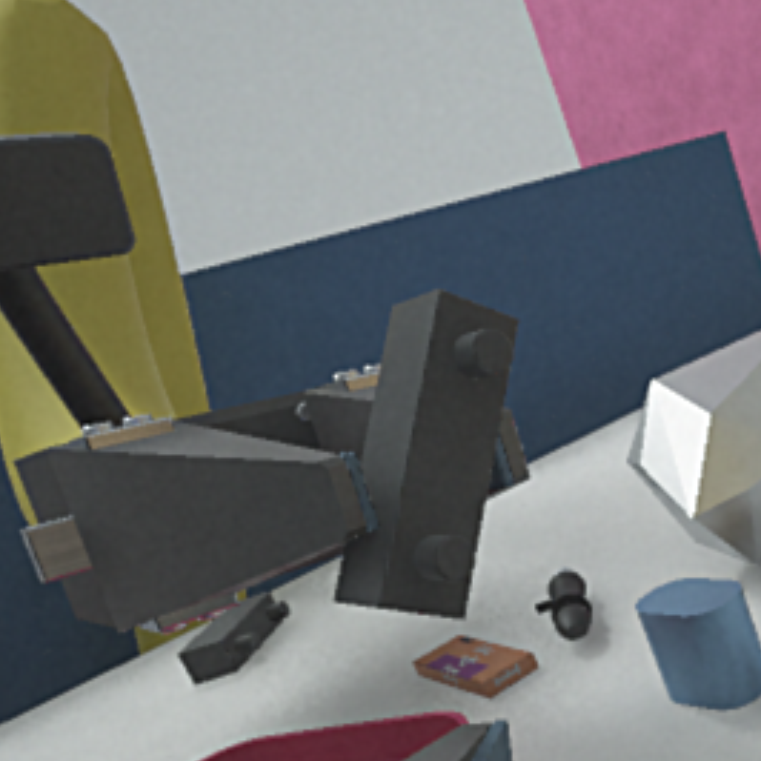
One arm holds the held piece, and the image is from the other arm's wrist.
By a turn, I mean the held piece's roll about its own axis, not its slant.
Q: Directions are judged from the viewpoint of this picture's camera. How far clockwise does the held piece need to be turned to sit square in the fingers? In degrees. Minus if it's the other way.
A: -29
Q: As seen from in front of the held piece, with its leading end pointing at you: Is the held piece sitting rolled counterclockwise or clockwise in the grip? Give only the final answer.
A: clockwise
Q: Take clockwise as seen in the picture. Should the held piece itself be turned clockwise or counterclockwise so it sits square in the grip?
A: counterclockwise
